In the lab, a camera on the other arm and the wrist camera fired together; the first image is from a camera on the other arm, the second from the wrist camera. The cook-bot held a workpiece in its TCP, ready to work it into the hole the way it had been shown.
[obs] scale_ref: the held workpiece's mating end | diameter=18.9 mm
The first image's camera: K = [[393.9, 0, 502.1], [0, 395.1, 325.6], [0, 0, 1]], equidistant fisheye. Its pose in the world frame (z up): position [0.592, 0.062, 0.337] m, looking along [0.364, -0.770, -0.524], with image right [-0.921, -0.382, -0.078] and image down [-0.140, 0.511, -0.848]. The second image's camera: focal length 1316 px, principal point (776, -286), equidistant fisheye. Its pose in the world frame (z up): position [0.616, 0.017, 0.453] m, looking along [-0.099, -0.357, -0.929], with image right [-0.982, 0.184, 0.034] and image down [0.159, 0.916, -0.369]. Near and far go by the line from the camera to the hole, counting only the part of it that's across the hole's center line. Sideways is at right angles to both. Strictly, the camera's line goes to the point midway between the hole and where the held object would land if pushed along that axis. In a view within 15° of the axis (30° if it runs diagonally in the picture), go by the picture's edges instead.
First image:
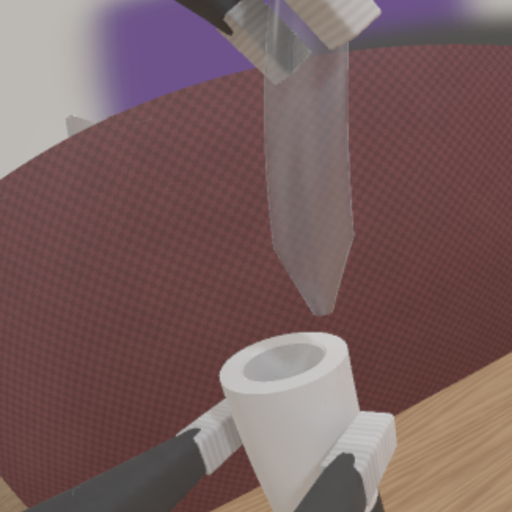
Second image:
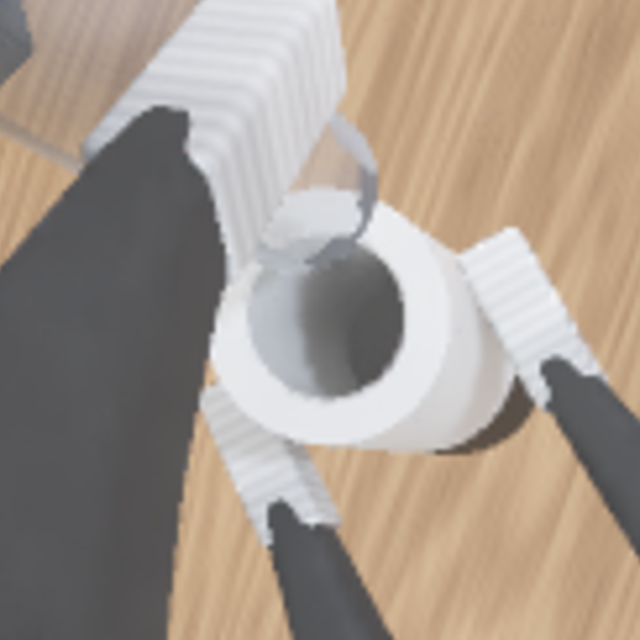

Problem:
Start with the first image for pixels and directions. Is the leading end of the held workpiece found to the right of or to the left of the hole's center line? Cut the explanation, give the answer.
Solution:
right

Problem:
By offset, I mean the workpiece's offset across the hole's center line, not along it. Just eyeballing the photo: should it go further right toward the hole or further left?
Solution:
It should go further left.

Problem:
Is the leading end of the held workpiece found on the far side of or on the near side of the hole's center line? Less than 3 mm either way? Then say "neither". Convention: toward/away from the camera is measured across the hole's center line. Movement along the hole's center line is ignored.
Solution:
neither

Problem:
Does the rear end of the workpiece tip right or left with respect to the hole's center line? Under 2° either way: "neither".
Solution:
neither

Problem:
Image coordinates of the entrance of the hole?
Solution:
(282, 358)

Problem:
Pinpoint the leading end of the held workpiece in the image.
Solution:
(323, 312)

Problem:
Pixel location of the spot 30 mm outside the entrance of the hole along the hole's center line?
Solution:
(259, 231)

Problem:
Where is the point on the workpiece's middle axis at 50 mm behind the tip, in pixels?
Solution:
(305, 95)

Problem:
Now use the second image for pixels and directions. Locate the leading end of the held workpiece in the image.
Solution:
(342, 217)

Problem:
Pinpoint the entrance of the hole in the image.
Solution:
(322, 315)

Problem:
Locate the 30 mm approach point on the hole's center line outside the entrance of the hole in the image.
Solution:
(231, 278)

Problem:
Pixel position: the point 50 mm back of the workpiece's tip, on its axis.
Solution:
(169, 100)

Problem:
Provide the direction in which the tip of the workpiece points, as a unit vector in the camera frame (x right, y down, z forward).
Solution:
[0.00, 0.53, 0.85]

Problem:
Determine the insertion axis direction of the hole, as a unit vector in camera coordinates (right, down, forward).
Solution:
[0.00, 0.53, 0.85]

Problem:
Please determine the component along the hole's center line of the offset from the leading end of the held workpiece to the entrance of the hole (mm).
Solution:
9.0 mm

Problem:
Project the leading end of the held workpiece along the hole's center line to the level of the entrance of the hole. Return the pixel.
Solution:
(364, 231)

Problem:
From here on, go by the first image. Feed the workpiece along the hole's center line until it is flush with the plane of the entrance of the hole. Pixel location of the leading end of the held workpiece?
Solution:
(329, 347)

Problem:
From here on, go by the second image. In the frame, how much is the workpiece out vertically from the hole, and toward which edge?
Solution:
12.1 mm, toward the top edge

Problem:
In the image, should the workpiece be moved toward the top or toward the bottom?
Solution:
Bottom
